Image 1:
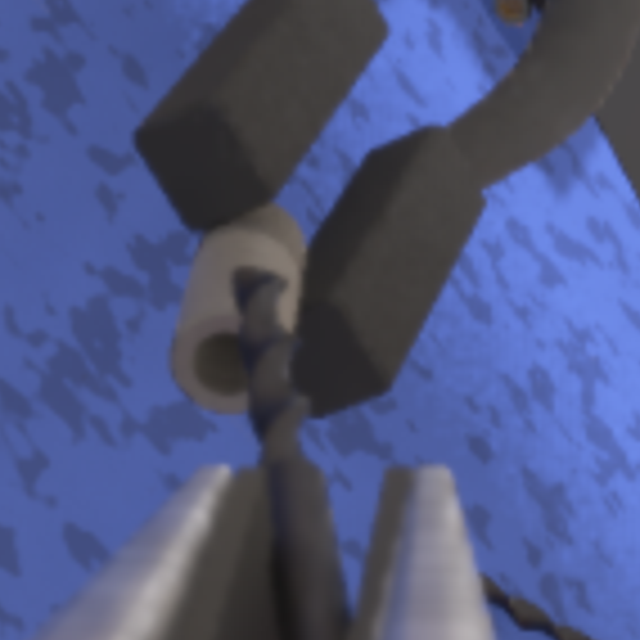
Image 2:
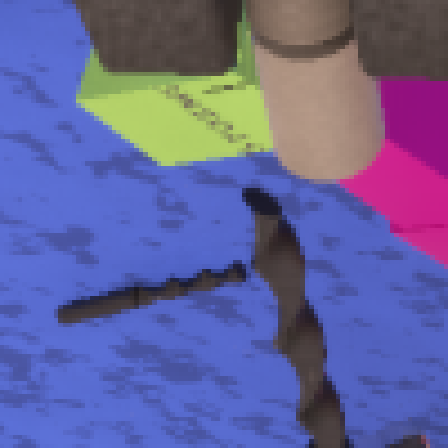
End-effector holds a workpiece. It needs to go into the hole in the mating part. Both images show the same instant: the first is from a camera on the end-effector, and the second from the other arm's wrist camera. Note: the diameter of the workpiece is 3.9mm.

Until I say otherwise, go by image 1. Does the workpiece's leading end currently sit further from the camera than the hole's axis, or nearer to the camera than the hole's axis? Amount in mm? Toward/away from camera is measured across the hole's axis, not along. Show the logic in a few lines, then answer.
Image 1: leading end at x=259, y=279, hole at x=227, y=364
Image 2: leading end at x=261, y=202, hole at x=329, y=138
Let g be the gap along the axis, d the offset away from image 1's camera, and s the offset to the right in image 1
s ≈ 1.0 mm
In image 1 it looks -6.1 mm out along the axis: 0.42 g + 0.91 d - 0.01 s = -6.1
In image 2 it looks 3.7 mm out along the axis: 0.57 g - 0.4 d + 0.71 s = 3.7
Solving: g = 0.4 mm, d = -6.9 mm
Final answer: 6.9 mm nearer
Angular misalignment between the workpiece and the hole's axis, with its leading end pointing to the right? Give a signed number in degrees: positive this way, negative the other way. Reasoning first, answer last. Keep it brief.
Leading end at x=259, y=279
30 mm back along its center line: x=290, y=475
If it were straight, that would be at x=219, y=477
The difference has a component of 69.3 px to the right
At about 17.63 px/mm, that's 69.3 / 17.63 = 3.9 mm
Its rear end leans asin(3.9 / 30) = 7° that way, so its leading end points to the left
Final answer: -7
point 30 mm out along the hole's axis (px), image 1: x=182, y=573
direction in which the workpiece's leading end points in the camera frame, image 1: [-0.20, -0.47, 0.86]
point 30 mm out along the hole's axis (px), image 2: x=364, y=342
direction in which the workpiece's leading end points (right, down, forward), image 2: [-0.06, -0.69, -0.72]
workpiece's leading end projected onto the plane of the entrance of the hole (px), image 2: x=261, y=199
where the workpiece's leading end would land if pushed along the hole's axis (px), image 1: x=259, y=277
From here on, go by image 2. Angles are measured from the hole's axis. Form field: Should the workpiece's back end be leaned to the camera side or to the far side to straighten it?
The back end should be leaned 7° to the far side.
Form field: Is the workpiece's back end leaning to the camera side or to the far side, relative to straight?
The back end leans 7° to the camera side.
